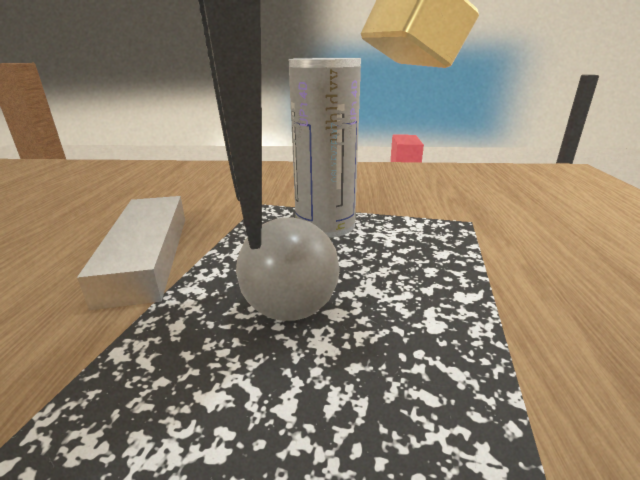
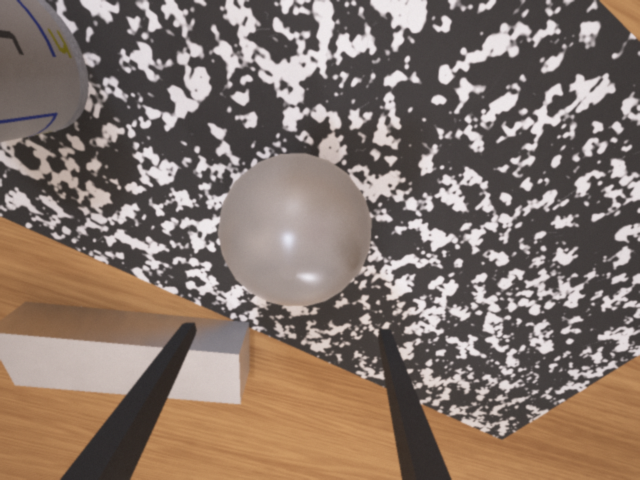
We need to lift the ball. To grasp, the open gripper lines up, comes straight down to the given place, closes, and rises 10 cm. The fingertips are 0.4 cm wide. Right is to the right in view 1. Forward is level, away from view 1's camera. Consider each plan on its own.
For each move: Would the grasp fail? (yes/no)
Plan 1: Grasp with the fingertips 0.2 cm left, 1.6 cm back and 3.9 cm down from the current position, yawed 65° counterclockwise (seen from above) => yes
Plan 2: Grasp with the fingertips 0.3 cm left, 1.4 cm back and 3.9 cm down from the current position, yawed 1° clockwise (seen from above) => yes
